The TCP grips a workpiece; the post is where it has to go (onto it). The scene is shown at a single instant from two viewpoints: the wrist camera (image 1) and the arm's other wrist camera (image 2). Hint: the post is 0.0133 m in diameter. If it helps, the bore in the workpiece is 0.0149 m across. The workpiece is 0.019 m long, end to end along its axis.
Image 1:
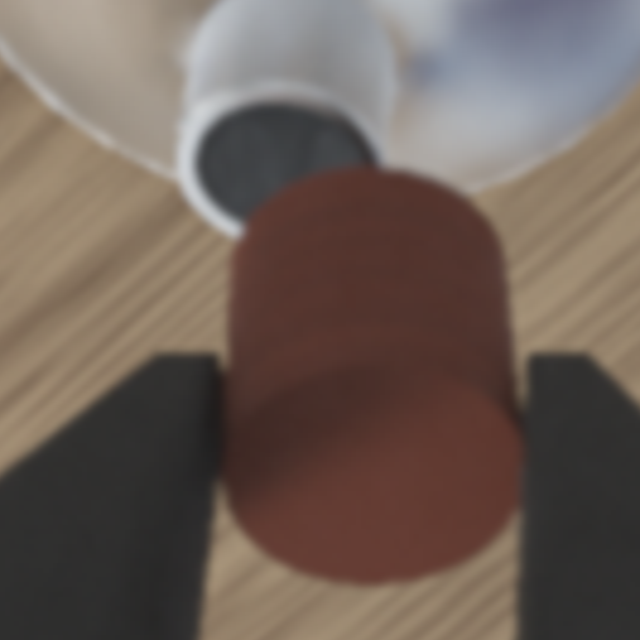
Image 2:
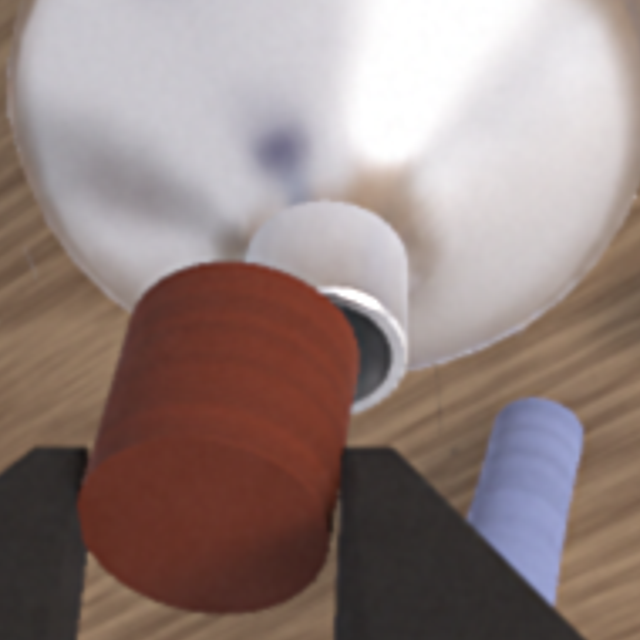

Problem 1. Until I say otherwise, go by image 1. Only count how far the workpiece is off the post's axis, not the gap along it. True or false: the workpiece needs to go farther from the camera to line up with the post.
False

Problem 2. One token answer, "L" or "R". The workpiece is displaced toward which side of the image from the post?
R

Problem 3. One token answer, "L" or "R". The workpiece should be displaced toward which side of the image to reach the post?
L

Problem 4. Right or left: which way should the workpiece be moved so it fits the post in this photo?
left

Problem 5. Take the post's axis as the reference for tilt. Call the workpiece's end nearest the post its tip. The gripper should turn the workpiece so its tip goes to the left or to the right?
So the tip goes to the right.

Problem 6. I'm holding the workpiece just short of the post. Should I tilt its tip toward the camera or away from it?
Toward the camera.
